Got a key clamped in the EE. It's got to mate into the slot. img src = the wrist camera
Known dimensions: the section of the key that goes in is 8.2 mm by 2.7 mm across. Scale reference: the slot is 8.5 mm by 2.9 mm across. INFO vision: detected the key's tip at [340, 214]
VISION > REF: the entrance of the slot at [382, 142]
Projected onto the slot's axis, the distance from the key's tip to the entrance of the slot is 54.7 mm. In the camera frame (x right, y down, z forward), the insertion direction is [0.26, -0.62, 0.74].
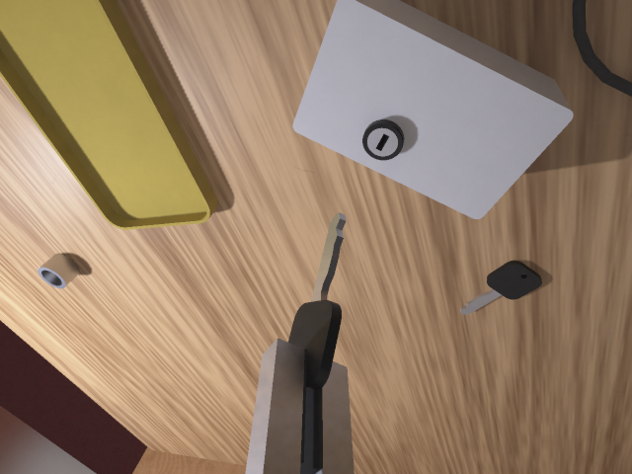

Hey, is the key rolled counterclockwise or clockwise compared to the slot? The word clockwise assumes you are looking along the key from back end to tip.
Clockwise
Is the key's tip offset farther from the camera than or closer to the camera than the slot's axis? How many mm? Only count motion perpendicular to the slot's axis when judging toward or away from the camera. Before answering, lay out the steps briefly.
Tip at [340, 214], slot at [382, 142]
Gap along the axis ≈ 54.7 mm
Pushed straight in, it lands at [365, 146]
Its miss has a component of 9.2 px farther from the camera
Scale that way ≈ 1.96 px/mm
Offset = 9.2 / 1.96 = 4.7 mm
So: 4.7 mm farther
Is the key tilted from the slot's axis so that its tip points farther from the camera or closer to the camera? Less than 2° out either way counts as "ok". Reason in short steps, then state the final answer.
If it were straight, the key would be seen about 39° from end-on
It's seen about 65° from end-on
Its back end leans 65 - 39 = 26° farther from the camera, so its tip points closer to the camera
So: Closer
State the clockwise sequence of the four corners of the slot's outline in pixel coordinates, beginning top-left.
[383, 133], [389, 136], [381, 151], [375, 148]
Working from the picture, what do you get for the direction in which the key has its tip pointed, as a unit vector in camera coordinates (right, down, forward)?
[0.23, -0.91, 0.36]
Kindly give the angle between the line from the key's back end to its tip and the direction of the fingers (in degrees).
35
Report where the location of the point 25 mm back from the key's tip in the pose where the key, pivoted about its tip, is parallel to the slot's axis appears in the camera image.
[323, 260]
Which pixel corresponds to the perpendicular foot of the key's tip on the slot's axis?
[361, 210]
